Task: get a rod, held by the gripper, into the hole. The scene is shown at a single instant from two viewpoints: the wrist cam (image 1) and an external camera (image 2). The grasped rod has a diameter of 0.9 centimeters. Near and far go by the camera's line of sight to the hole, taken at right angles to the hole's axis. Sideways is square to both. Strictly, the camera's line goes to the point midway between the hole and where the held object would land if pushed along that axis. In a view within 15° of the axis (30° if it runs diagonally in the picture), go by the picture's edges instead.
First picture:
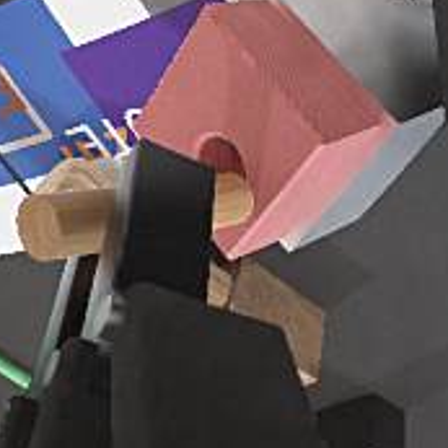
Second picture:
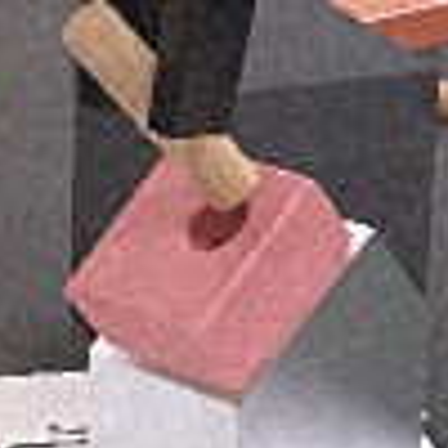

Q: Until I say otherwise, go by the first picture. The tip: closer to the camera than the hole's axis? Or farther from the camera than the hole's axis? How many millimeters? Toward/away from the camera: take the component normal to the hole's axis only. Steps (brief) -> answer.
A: The first picture: tip at (231, 198), hole at (217, 168)
The second picture: tip at (235, 188), hole at (214, 220)
Let g be the gap along the axis, d the offset away from the first picture's camera, and s the offset downward in the first picture
s ≈ 5.6 mm
In the first picture it looks -0.6 mm out along the axis: 0.74 g + 0.67 d - 0.02 s = -0.6
In the second picture it looks 1.9 mm out along the axis: 0.77 g - 0.64 d - 0.02 s = 1.9
Solving: g = 1.0 mm, d = -1.9 mm
=> Closer, 1.9 mm

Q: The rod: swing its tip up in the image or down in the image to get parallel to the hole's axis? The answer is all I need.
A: Up

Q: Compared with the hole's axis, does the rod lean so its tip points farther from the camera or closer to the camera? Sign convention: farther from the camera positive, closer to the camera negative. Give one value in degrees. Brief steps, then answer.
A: If it were straight, the rod would be seen about 48° from end-on
It's seen about 38° from end-on
Its tail end leans 48 - 38 = 10° closer to the camera, so its tip points farther from the camera
=> 10

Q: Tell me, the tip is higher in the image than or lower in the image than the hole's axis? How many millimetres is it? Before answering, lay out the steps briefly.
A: Tip at (231, 198), hole at (217, 168)
Gap along the axis ≈ 1.0 mm
Pushed straight in, it lands at (235, 196)
Its miss has a component of 32.4 px down in the image
Scale that way ≈ 5.74 px/mm
Offset = 32.4 / 5.74 = 5.6 mm
=> Lower, 5.6 mm
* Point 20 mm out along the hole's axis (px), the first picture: (124, 194)
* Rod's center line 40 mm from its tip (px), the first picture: (44, 227)
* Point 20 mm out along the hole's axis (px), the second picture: (157, 144)
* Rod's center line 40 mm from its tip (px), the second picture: (88, 26)
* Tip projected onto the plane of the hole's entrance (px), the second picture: (238, 192)
